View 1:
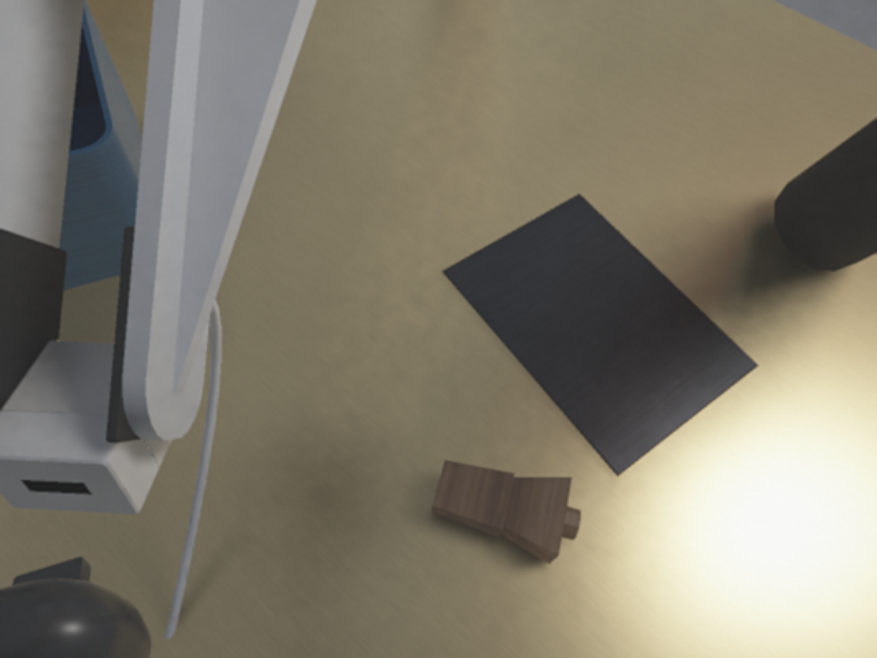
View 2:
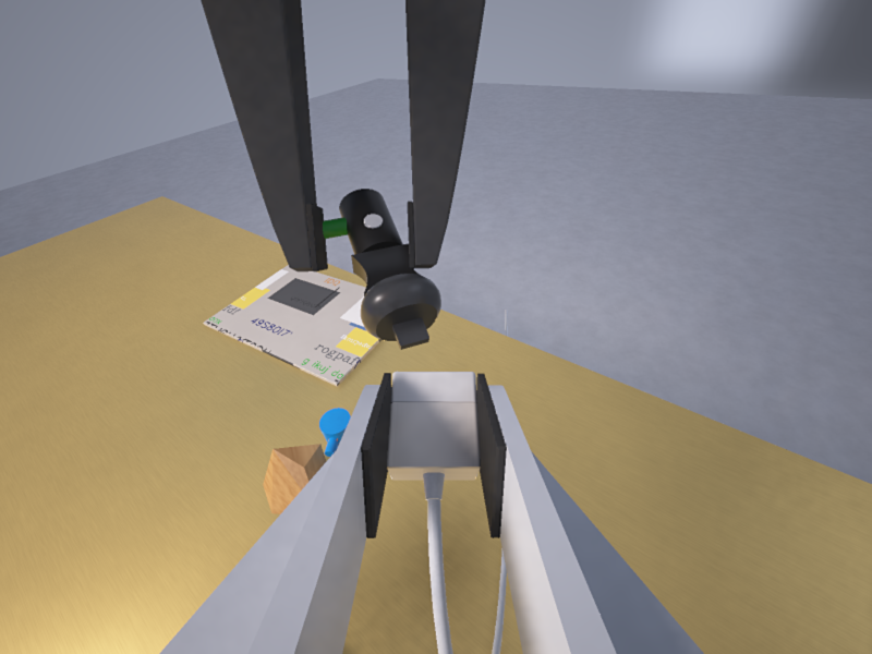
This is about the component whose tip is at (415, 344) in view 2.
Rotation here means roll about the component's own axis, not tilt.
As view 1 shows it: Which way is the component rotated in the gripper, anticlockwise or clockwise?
anticlockwise
